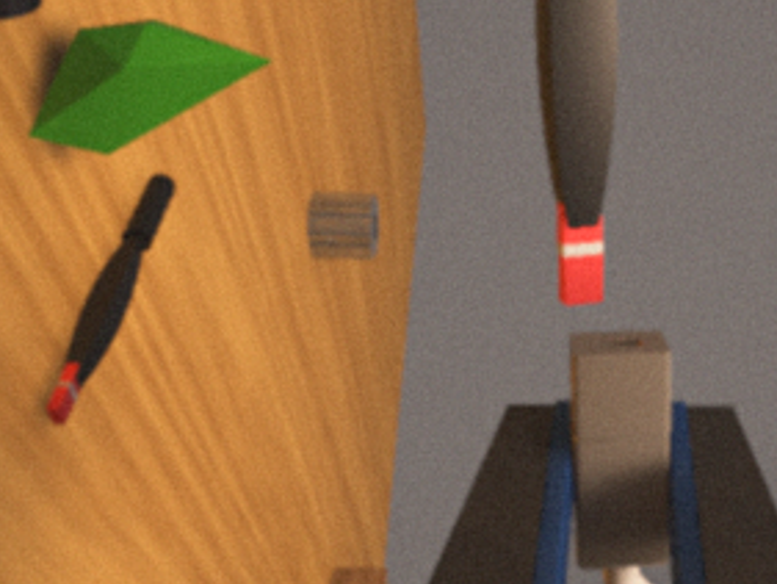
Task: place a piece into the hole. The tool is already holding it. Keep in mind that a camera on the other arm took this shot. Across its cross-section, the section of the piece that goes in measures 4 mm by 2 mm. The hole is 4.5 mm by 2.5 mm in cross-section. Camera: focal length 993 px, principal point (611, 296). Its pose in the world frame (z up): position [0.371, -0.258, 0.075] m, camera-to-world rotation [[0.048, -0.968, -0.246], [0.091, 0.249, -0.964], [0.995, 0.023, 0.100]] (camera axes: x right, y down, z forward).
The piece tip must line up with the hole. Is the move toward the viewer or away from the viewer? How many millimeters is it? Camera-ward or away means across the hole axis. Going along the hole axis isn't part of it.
away, 0.9 mm
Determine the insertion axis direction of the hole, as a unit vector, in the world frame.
[-1.00, 0.00, 0.06]
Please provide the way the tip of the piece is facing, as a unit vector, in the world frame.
[-1.00, 0.00, 0.06]
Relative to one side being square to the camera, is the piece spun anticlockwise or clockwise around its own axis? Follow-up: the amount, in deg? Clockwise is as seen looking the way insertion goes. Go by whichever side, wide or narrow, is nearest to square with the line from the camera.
Unclear from this view: somewhere between 8 degrees clockwise and 26 degrees anticlockwise. I'd look again from closer, or from another side.
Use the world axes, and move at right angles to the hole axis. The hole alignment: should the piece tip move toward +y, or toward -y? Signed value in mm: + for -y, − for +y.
0.6
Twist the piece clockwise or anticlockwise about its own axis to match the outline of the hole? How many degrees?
Can't tell exactly from this view: somewhere between 39 degrees clockwise and 6 degrees clockwise. A closer look or another angle would help.
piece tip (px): (581, 301)
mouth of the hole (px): (618, 342)
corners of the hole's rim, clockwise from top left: (595, 339), (638, 337), (641, 345), (597, 346)
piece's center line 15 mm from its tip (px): (578, 151)
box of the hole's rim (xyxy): [595, 337, 641, 346]
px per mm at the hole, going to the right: 9.7
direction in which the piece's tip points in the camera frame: [0.01, 0.97, 0.25]
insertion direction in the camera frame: [0.01, 0.97, 0.25]
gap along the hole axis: 4.6 mm
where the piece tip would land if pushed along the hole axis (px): (581, 345)
